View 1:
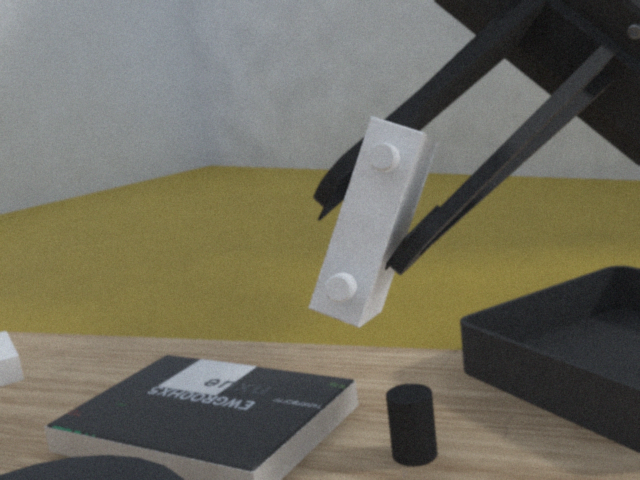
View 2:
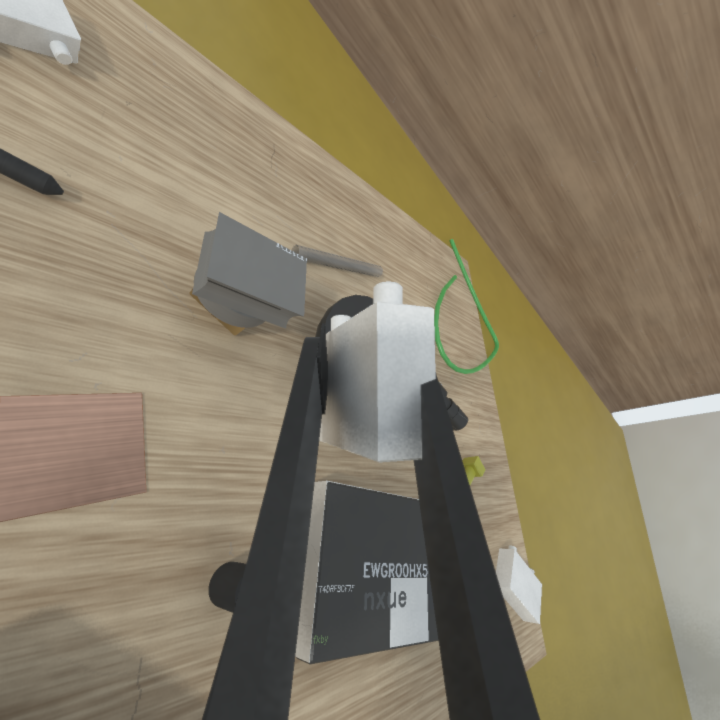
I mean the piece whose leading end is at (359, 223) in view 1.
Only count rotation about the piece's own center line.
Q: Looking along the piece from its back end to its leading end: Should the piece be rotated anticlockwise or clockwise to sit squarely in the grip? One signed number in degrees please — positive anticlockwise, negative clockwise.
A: 22
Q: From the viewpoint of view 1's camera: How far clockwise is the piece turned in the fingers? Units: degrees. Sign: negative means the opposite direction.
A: -22
